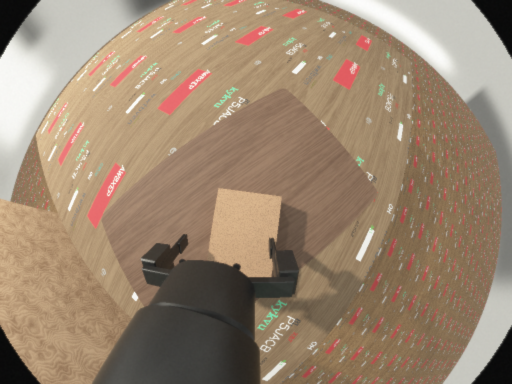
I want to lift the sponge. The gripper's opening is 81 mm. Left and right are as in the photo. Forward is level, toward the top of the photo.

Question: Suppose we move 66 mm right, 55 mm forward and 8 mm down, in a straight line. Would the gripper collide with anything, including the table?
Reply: Yes.

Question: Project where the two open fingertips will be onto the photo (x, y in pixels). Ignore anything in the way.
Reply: (253, 188) and (326, 189)
